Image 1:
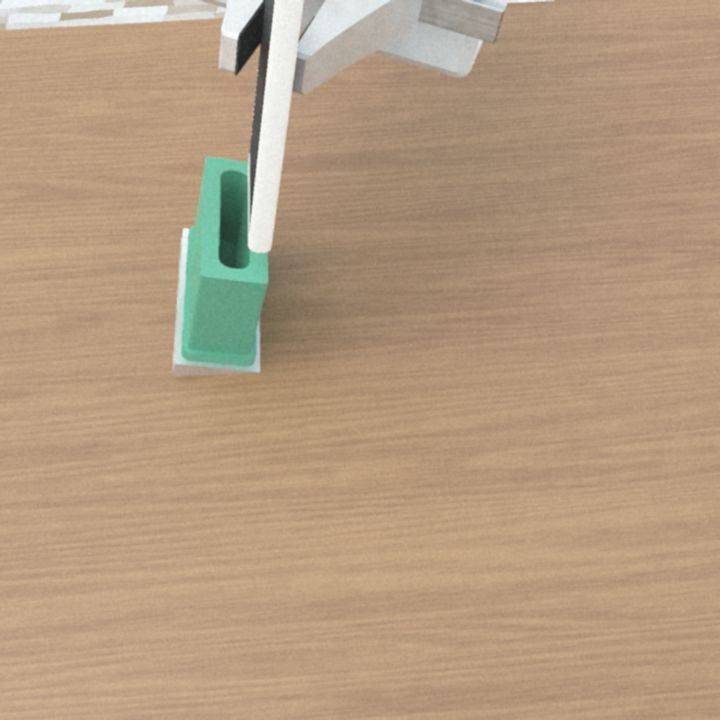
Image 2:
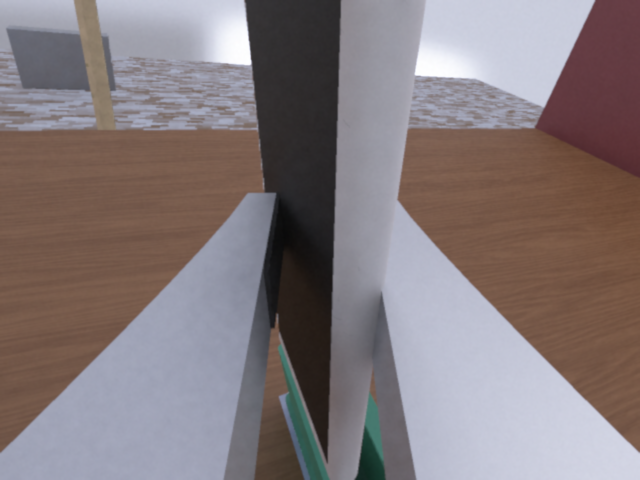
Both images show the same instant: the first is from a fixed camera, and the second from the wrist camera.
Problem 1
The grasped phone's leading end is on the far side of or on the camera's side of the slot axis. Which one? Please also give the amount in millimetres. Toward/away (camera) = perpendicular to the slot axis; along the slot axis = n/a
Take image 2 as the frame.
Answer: Far side, 2.6 mm
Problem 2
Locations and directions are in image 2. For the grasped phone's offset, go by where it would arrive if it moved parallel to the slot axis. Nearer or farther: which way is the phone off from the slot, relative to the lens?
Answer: Farther
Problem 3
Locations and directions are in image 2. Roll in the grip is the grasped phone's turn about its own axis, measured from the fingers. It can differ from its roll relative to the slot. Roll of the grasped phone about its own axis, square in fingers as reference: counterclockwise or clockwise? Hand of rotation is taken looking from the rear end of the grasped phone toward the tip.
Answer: Counterclockwise
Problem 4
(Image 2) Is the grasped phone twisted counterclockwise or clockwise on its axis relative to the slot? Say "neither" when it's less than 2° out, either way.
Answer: neither
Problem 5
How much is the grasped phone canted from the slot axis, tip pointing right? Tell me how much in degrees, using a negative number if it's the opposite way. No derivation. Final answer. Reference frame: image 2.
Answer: -4
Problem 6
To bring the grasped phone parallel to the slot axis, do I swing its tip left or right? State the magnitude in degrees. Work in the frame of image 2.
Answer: Right, 4°
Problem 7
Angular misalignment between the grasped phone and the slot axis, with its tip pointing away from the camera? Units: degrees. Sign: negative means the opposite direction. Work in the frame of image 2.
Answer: -1
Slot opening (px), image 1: (235, 216)
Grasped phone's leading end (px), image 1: (259, 203)
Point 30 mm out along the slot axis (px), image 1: (248, 148)
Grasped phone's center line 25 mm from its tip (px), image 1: (266, 144)
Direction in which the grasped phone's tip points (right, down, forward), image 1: [-0.16, 0.68, 0.72]
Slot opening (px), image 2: (341, 416)
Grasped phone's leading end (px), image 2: (312, 393)
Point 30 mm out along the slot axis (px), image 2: (337, 361)
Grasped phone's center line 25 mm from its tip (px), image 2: (311, 340)
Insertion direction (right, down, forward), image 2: [0.07, 0.76, 0.64]
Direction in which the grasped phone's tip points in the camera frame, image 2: [0.00, 0.78, 0.62]
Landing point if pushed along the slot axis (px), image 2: (315, 411)
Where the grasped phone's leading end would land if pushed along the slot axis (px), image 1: (254, 227)
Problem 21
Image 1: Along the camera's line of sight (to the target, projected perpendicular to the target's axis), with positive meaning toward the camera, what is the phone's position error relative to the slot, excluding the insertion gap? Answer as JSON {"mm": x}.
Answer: {"mm": 3.6}
